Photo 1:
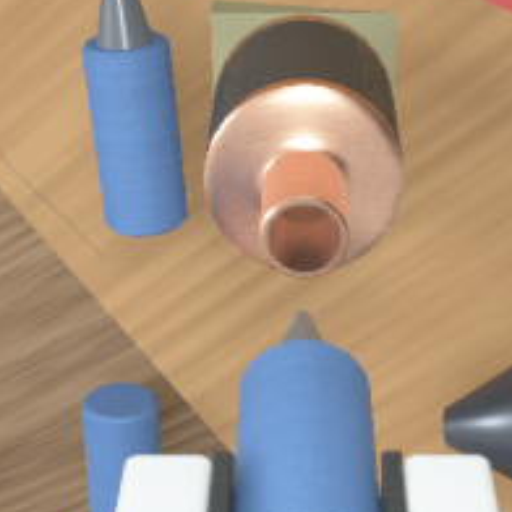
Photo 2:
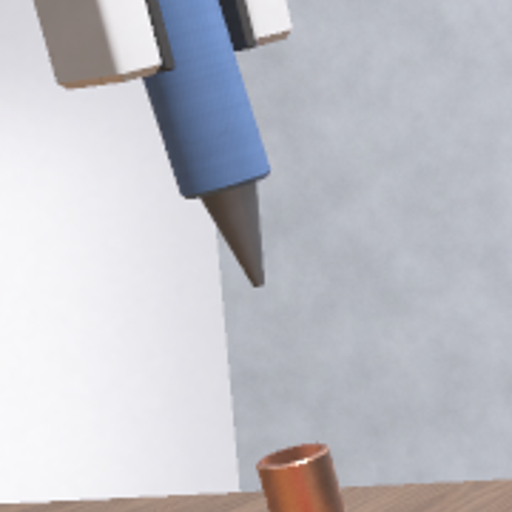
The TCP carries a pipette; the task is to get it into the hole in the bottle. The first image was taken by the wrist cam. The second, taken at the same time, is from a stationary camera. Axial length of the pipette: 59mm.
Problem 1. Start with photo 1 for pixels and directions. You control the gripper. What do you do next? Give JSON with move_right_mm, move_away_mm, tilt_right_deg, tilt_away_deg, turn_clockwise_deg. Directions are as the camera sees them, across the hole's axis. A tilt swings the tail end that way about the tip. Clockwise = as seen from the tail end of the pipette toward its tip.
{"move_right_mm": 0.3, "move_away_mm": 3.9, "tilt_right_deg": -1, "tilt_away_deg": -3, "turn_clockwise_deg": 0}
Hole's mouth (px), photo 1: (304, 238)
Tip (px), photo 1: (302, 316)
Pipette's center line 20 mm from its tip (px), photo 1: (304, 393)
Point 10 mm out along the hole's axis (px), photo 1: (304, 265)
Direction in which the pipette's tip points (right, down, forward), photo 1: [-0.01, -0.61, 0.79]
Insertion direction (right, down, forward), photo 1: [0.00, -0.57, 0.82]
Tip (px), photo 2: (259, 286)
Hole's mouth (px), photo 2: (292, 454)
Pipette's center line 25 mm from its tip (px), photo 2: (219, 160)
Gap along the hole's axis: 35 mm
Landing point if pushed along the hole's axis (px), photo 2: (305, 454)
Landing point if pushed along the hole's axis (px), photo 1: (302, 217)

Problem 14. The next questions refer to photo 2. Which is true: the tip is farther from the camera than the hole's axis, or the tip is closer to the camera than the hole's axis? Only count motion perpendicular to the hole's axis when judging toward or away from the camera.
Closer

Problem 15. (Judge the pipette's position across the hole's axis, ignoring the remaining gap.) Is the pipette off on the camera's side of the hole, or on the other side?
the camera's side
